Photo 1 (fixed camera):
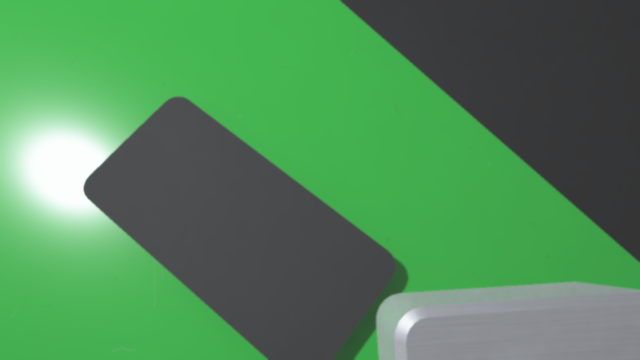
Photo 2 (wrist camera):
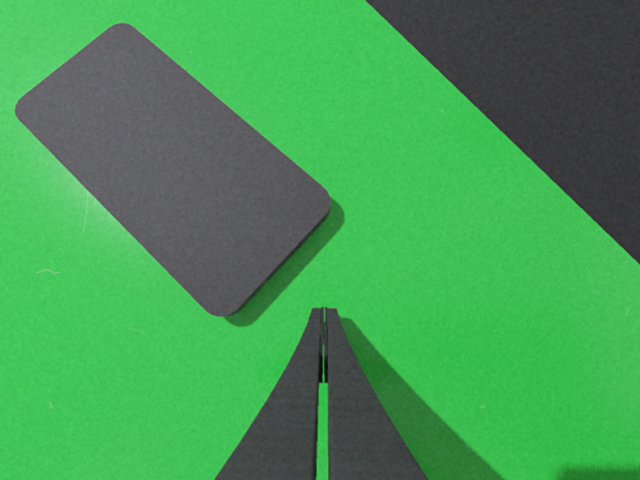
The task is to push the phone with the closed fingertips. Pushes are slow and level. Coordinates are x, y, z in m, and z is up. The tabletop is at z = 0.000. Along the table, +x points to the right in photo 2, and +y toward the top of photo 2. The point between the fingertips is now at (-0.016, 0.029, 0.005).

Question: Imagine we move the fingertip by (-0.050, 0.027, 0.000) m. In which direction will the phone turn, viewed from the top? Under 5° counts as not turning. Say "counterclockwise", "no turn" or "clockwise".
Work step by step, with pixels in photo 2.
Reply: The push goes from (324, 318) to (213, 254).
In photo 2, it goes mostly left.
The center of mass is at (170, 156).
The push's line passes below the center of mass.
Pushing left, below the center of mass, turns it clockwise.
Answer: clockwise
